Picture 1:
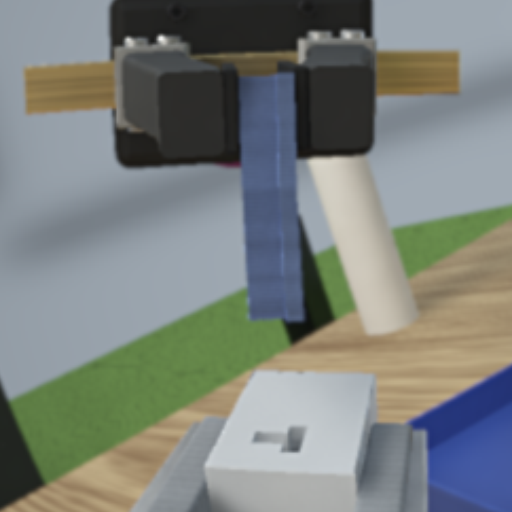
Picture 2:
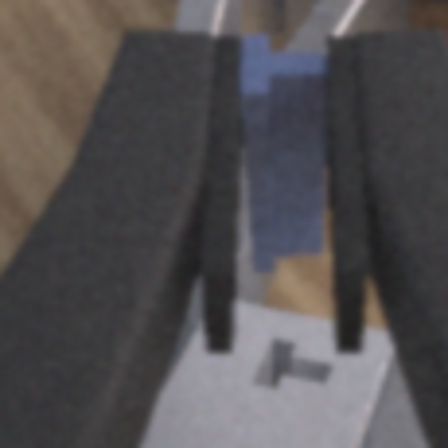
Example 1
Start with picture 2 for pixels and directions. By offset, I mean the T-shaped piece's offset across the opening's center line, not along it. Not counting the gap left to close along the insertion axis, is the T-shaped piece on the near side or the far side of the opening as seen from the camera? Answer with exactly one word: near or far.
far

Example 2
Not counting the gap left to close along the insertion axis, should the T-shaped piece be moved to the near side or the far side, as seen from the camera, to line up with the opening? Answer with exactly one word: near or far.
near

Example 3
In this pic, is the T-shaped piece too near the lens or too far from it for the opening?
Too far

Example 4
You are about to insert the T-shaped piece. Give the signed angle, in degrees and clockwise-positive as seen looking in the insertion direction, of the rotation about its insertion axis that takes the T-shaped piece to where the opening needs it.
+17°

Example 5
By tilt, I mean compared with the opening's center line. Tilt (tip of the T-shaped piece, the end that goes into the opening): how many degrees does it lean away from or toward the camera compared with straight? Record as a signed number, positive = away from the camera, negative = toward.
11°

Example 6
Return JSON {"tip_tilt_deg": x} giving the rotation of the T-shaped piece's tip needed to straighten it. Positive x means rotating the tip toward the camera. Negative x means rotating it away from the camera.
{"tip_tilt_deg": 11}

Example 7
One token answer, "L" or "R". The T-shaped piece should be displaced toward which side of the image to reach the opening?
R

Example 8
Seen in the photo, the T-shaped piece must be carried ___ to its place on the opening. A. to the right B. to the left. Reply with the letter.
A
